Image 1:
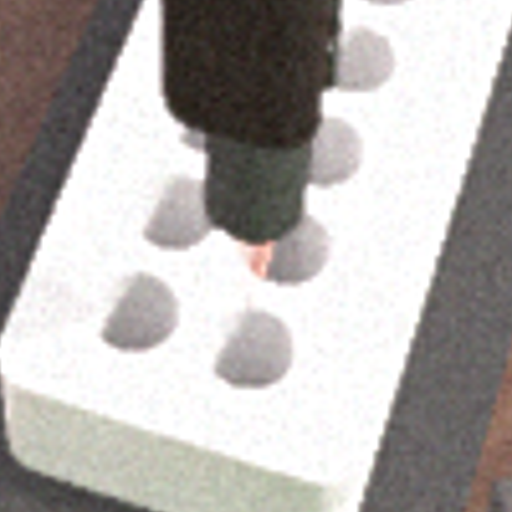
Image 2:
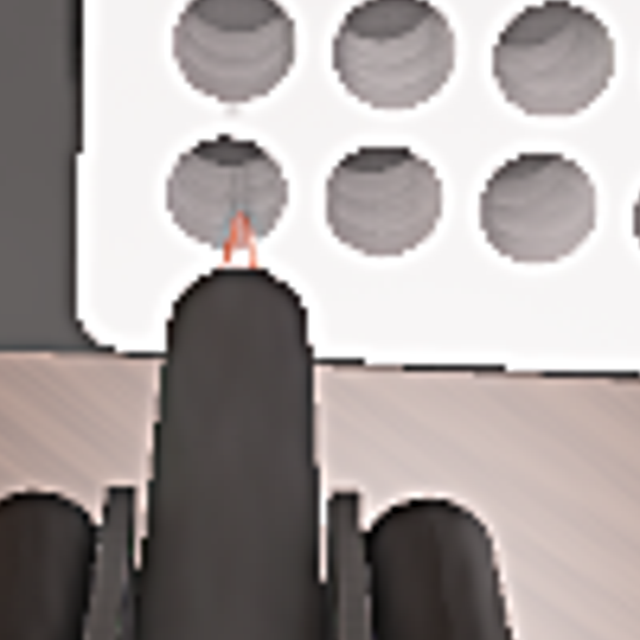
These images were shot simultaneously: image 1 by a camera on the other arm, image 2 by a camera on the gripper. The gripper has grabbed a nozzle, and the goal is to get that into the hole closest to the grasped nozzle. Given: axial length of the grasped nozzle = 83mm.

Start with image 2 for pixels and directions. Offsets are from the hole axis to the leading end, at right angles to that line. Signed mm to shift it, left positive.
1.6 mm
